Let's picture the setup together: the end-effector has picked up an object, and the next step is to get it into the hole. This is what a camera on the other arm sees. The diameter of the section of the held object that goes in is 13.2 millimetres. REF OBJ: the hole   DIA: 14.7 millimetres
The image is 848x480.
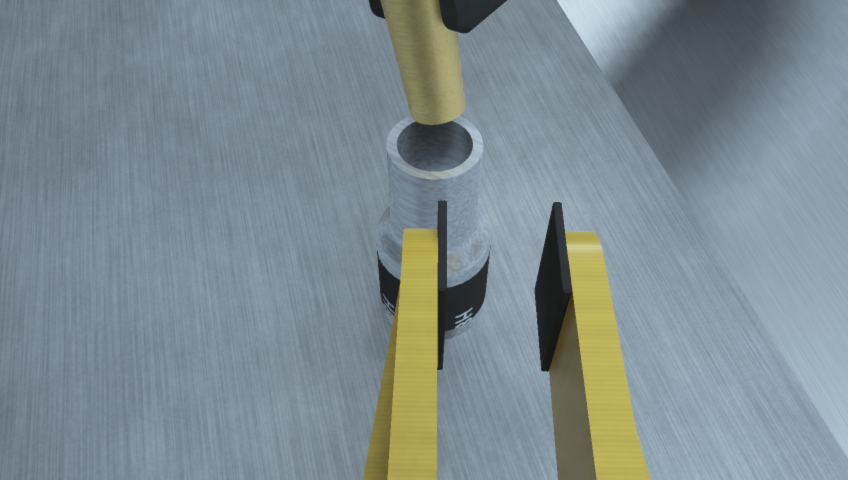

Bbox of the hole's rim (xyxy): [396, 118, 472, 171]
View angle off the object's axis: 58 degrees
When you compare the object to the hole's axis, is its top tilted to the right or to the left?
Left
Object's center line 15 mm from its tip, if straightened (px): (438, 44)
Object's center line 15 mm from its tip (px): (424, 38)
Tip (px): (437, 109)
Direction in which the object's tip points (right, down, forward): [0.17, 0.74, 0.65]
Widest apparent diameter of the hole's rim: 76 px
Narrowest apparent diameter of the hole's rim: 53 px
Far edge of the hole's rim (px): (435, 117)
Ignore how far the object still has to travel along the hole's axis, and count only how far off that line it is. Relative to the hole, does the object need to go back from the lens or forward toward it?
Forward toward the lens, 4.9 mm.
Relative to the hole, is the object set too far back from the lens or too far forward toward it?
Too far back from the lens, 4.9 mm.
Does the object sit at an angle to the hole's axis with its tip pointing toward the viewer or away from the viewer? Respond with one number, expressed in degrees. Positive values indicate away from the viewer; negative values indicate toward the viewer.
-10
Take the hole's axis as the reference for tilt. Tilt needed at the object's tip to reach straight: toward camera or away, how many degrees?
Away, 10°
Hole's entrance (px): (434, 143)
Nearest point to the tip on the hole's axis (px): (435, 126)
